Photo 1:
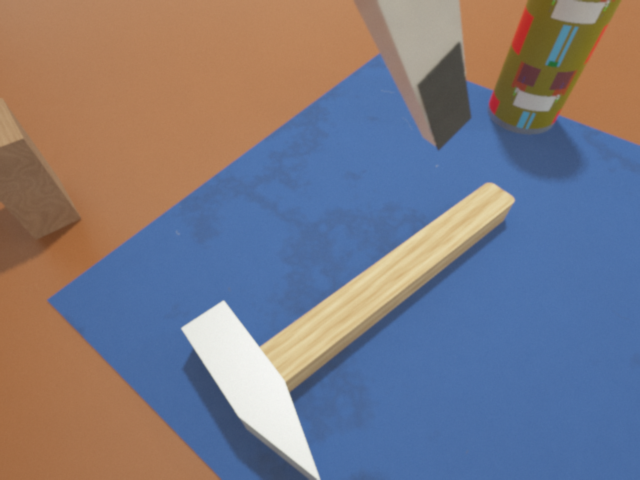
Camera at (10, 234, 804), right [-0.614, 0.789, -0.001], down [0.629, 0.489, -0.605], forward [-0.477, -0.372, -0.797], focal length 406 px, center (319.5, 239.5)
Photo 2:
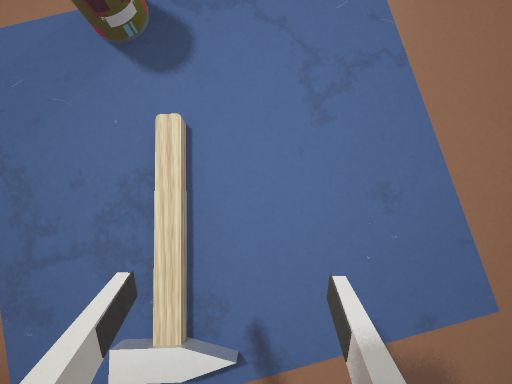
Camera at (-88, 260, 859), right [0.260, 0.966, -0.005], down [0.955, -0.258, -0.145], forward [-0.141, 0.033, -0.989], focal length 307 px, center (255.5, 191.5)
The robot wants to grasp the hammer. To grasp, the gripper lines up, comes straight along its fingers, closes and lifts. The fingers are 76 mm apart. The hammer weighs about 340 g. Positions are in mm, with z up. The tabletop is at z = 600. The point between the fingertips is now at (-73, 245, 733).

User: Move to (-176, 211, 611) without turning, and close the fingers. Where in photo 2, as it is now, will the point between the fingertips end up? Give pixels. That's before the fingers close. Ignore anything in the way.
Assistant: (173, 149)

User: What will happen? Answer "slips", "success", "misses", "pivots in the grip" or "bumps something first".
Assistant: pivots in the grip

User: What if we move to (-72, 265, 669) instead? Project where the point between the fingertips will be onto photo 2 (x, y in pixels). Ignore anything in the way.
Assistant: (273, 260)

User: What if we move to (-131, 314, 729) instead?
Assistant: (350, 110)

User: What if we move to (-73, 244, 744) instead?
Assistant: (227, 289)

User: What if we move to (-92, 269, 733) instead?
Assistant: (277, 221)
